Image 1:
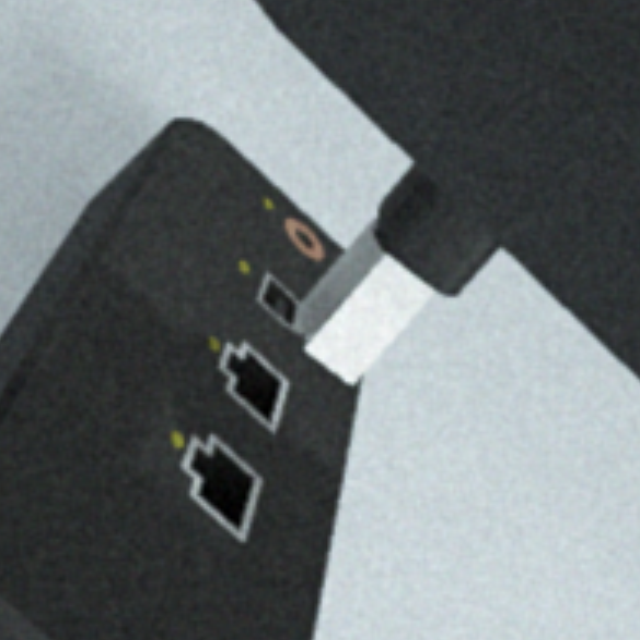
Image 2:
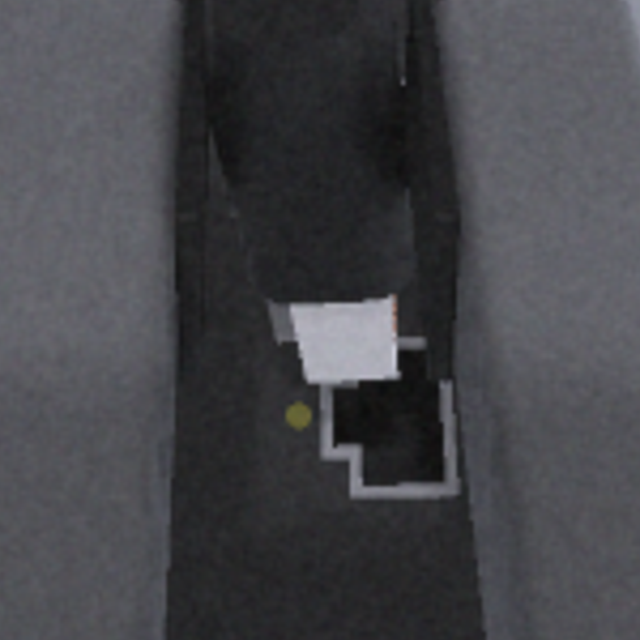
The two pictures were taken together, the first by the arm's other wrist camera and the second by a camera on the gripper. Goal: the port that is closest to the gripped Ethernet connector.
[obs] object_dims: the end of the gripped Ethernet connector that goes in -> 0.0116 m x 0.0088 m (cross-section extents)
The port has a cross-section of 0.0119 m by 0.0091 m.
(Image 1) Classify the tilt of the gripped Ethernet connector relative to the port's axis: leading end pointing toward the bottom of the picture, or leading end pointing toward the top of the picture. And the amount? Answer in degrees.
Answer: Down, 8 deg
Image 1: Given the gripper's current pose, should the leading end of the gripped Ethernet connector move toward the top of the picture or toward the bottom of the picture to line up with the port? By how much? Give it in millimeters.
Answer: Down, 4.5 mm
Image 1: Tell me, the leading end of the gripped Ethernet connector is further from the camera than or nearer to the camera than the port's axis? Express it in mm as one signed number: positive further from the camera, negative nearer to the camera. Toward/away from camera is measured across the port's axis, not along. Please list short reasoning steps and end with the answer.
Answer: Image 1: leading end at (331, 346), port at (227, 486)
Image 2: leading end at (351, 309), port at (400, 415)
Let g be the gap along the axis, d the offset away from image 1's camera, and s the offset downward in image 1
s ≈ -4.5 mm
In image 1 it looks 19.1 mm out along the axis: 0.87 g + 0.49 d + 0.01 s = 19.1
In image 2 it looks 7.0 mm out along the axis: 0.37 g + 0.92 d - 0.1 s = 7.0
Solving: g = 23.3 mm, d = -2.2 mm
So: -2.2
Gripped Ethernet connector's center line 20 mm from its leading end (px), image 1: (443, 218)
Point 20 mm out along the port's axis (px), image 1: (343, 388)
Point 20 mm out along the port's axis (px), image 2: (414, 316)
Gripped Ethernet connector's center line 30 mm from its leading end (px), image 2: (309, 92)
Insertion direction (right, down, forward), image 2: [0.00, 0.57, 0.82]
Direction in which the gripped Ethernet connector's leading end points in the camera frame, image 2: [0.12, 0.61, 0.78]
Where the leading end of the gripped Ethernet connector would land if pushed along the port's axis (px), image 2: (341, 424)
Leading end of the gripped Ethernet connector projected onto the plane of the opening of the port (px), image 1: (196, 463)
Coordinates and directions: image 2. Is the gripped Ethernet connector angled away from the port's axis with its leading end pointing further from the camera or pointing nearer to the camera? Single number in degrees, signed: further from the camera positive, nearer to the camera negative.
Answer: -3
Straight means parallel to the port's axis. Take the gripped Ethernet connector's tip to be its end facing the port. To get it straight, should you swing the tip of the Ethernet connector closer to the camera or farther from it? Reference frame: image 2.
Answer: farther
